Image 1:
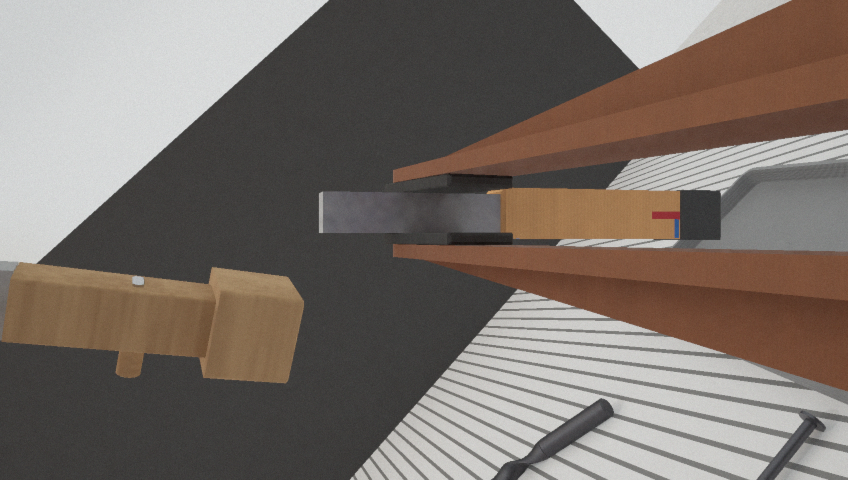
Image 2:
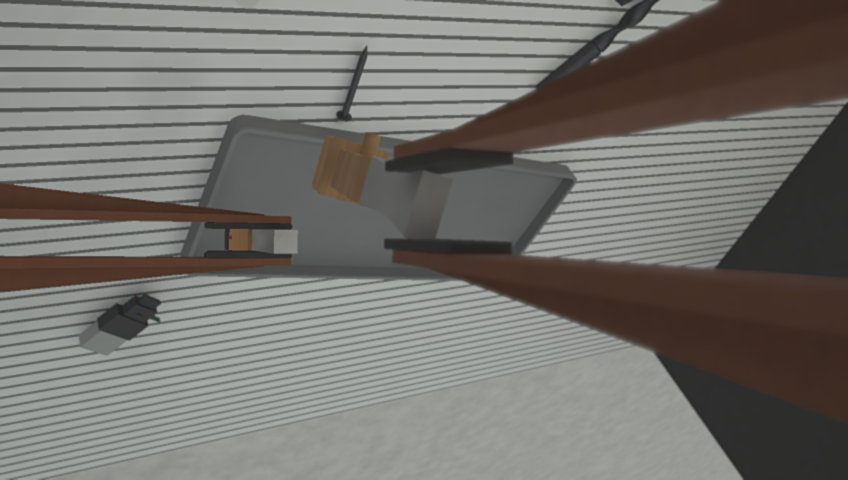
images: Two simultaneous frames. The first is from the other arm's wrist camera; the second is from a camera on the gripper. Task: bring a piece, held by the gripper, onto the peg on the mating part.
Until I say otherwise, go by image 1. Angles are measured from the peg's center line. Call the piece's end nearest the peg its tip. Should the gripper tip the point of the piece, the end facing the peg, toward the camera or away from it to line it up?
Toward the camera
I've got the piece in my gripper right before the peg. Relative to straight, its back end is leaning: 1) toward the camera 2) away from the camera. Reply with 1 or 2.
1
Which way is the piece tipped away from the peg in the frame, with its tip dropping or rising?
dropping
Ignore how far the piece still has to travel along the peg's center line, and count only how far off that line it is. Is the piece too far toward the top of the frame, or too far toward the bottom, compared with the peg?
Too far toward the bottom
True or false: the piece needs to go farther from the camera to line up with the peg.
False
